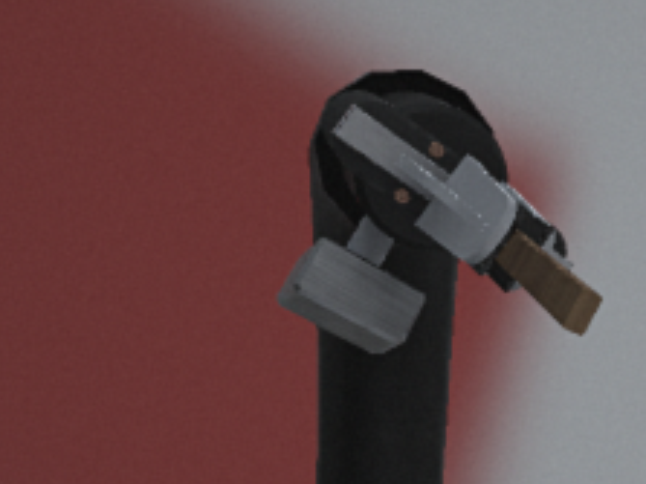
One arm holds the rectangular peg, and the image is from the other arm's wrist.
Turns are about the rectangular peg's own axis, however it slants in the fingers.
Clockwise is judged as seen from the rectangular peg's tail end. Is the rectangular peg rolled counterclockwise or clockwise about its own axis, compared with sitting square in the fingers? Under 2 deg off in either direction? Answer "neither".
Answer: Clockwise
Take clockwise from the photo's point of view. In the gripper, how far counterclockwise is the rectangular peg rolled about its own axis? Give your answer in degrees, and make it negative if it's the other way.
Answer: 9
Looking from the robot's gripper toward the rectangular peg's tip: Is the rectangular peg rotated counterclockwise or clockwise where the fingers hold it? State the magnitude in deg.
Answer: Clockwise, 9 deg
